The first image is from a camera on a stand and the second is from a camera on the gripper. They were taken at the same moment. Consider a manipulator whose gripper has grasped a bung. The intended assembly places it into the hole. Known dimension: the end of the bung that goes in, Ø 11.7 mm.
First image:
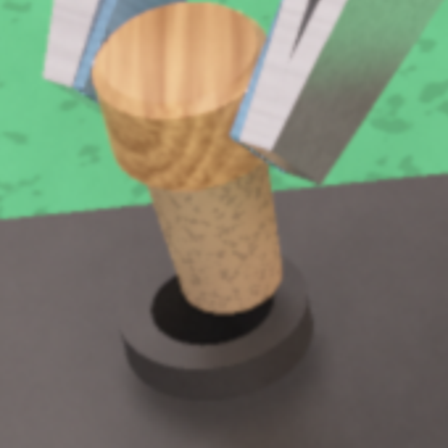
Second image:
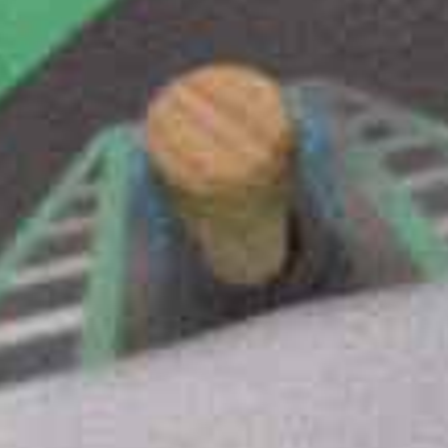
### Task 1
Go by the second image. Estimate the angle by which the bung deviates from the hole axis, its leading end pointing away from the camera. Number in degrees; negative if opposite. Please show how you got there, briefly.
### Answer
If it were straight, the bung would be seen about 27° from end-on
It's seen about 29° from end-on
Its tail end leans 29 - 27 = 2° farther from the camera, so its leading end points closer to the camera
=> -2
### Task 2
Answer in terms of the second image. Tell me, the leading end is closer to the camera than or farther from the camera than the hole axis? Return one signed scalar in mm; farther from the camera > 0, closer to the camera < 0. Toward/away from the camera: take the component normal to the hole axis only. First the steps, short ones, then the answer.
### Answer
The second image: leading end at [246, 248], hole at [254, 239]
The first image: leading end at [232, 277], hole at [212, 303]
Let g be the gap along the axis, d the offset away from the second image's camera, and s the offset to the right in the second image
s ≈ -1.3 mm
In the second image it looks -0.9 mm out along the axis: 0.46 g + 0.89 d + 0.01 s = -0.9
In the first image it looks 2.1 mm out along the axis: 0.76 g - 0.47 d + 0.44 s = 2.1
Solving: g = 2.2 mm, d = -2.1 mm
=> -2.1
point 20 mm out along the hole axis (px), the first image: [179, 141]
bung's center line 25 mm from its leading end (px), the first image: [184, 75]
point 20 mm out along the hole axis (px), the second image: [236, 158]
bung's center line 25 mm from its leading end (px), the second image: [219, 136]
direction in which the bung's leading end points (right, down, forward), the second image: [0.18, 0.60, 0.78]
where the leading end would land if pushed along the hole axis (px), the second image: [248, 256]
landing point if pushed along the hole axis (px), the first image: [235, 294]
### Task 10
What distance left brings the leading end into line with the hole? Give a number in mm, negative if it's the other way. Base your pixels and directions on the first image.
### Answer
+2.4
